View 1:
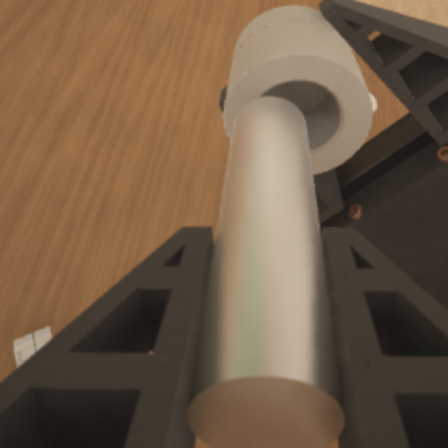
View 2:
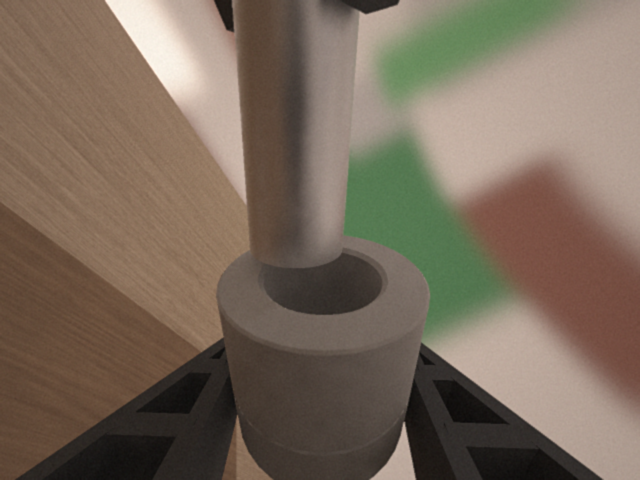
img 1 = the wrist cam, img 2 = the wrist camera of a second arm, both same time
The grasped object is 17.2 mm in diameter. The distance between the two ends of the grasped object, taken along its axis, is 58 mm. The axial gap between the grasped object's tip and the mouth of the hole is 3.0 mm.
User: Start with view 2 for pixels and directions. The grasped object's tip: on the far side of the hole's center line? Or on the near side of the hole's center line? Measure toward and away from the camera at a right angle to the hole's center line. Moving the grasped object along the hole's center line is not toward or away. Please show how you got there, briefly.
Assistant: View 2: tip at (296, 246), hole at (322, 272)
View 1: tip at (269, 128), hole at (297, 120)
Let g be the gap along the axis, d the offset away from view 2's camera, and s the offset to the right in view 2
s ≈ -4.7 mm
In view 2 it looks 4.9 mm out along the axis: 0.85 g + 0.52 d + 0.03 s = 4.9
In view 1 it looks 1.3 mm out along the axis: 0.57 g - 0.62 d - 0.54 s = 1.3
Solving: g = 3.0 mm, d = 4.8 mm
Answer: Far side

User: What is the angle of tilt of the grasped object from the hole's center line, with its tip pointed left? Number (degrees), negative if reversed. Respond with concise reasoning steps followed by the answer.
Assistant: Tip at (296, 246)
30 mm back along its center line: (297, 58)
If it were straight, that would be at (291, 56)
The difference has a component of 5.9 px right
At about 6.96 px/mm, that's 5.9 / 6.96 = 0.8 mm
Its tail end leans asin(0.8 / 30) = 2° that way, so its tip points left
Answer: +2

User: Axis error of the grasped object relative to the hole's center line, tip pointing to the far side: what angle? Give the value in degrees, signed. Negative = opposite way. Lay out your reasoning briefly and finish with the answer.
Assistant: Tip at (296, 246)
30 mm back along its center line: (297, 58)
If it were straight, that would be at (291, 56)
The difference has a component of 1.4 px to the far side
At about 1.45 px/mm, that's 1.4 / 1.45 = 1.0 mm
Its tail end leans asin(1.0 / 30) = 2° that way, so its tip points to the near side
Answer: -2
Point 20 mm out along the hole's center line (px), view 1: (303, 177)
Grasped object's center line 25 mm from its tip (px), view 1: (268, 204)
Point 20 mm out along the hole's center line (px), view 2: (324, 155)
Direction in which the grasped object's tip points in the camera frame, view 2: [-0.04, 0.92, 0.38]
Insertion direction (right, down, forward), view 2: [-0.01, 0.91, 0.41]
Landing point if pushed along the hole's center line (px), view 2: (297, 260)
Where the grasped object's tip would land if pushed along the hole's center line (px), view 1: (269, 121)
